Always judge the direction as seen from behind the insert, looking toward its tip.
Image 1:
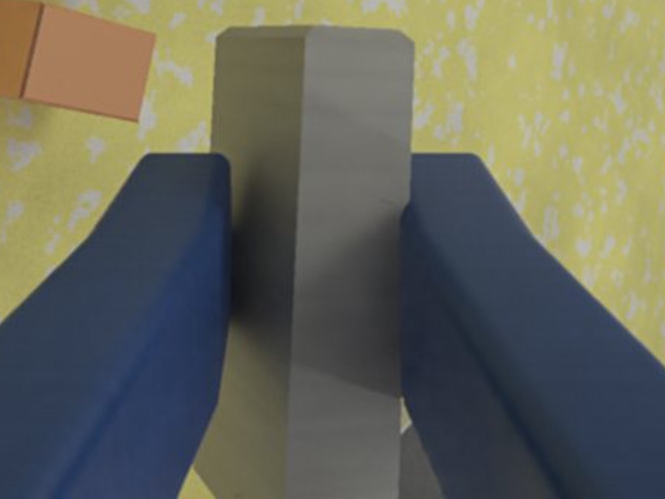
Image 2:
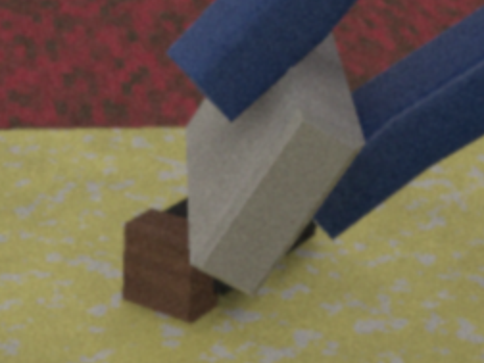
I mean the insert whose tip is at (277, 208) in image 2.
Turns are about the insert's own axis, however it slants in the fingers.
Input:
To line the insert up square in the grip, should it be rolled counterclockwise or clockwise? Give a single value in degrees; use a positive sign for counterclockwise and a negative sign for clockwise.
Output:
+21
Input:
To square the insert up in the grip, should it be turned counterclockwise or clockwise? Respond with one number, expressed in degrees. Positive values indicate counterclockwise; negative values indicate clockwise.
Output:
+21
